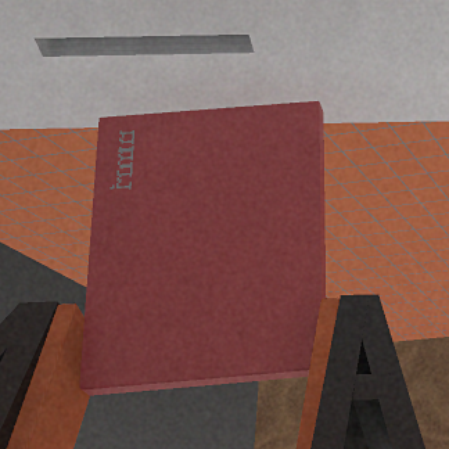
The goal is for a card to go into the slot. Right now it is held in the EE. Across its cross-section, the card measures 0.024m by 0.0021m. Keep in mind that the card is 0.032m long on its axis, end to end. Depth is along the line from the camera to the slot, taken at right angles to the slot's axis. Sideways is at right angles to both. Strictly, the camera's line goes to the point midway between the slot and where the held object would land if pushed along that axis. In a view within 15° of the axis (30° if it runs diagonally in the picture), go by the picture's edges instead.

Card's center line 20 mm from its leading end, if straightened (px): (172, 239)
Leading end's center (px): (212, 113)

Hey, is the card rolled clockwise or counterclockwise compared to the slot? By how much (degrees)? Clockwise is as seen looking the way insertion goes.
0°

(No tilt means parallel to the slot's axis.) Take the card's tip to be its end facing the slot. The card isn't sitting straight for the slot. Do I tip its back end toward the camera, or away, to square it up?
Toward

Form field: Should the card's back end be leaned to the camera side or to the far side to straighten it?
The back end should be leaned 13° to the camera side.
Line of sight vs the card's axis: 56°
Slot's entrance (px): (145, 45)
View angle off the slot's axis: 39°

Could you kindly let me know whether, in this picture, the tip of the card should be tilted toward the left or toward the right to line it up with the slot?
The tip should be tilted toward the right.

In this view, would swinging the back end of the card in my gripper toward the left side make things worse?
No
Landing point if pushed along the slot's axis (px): (228, 64)

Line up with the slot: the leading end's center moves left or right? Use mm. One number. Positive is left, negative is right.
+8.9
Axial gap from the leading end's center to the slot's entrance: 9.1 mm
